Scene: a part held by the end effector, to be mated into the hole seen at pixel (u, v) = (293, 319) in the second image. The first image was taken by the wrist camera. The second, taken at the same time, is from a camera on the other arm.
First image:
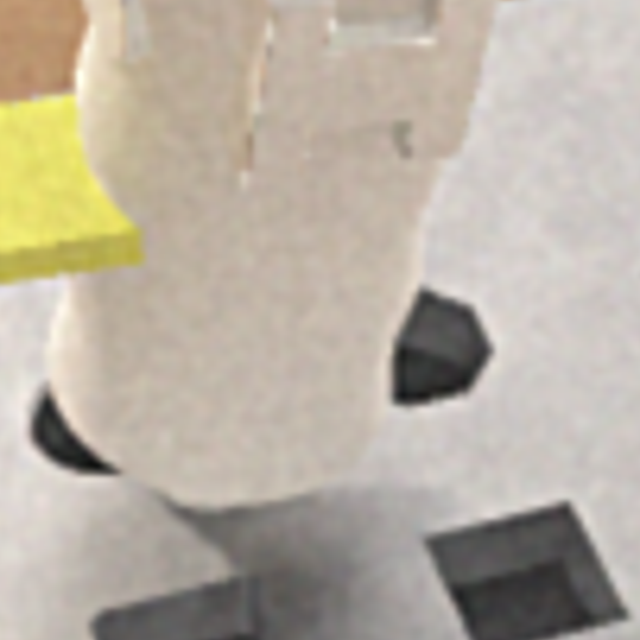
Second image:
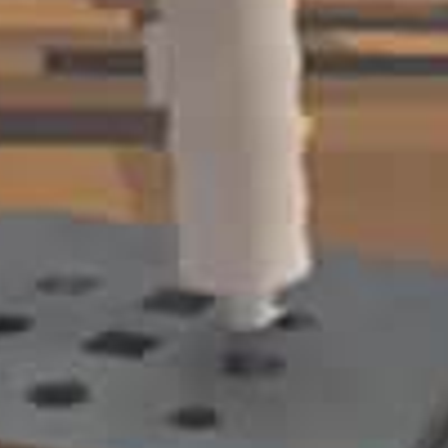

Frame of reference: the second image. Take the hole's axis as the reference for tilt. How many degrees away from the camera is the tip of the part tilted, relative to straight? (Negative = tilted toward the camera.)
4°
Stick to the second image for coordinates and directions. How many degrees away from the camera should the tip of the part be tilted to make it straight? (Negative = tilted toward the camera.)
-4°
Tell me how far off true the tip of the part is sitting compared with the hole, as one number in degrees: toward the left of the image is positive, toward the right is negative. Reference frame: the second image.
-5°
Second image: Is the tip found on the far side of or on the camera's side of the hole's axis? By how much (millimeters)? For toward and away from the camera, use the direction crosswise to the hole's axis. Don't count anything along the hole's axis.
Camera's side, 2 mm
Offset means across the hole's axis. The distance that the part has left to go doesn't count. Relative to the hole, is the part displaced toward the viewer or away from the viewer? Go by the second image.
Toward the viewer
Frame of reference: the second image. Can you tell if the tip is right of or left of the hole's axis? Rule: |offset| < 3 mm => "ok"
Left
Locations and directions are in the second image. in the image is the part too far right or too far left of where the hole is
too far left
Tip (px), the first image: [203, 464]
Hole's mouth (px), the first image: [100, 418]
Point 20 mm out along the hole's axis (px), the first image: [88, 147]
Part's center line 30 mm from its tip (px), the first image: [275, 53]
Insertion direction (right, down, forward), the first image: [-0.04, 0.59, 0.81]
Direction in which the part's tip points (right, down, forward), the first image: [-0.15, 0.56, 0.81]
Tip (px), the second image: [248, 320]
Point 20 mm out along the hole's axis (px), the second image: [300, 181]
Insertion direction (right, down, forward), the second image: [-0.06, 0.97, 0.22]
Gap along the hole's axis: 0 mm
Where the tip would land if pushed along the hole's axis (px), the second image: [248, 323]
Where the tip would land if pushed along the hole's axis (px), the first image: [203, 470]
